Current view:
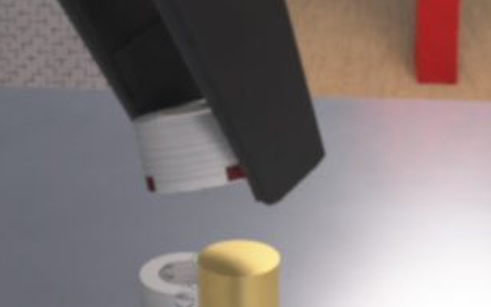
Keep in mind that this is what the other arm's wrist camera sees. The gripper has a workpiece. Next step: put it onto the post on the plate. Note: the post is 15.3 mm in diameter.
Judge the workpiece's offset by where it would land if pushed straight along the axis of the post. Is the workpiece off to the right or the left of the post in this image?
The left
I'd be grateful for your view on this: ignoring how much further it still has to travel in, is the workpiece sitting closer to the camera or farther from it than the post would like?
farther
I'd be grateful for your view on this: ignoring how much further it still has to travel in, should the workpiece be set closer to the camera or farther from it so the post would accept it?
closer
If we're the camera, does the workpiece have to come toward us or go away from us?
toward us
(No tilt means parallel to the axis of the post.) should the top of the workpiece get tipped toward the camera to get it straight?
yes
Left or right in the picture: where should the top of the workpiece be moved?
Right
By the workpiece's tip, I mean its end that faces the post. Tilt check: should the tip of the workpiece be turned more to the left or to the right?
left
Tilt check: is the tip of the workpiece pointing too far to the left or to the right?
right
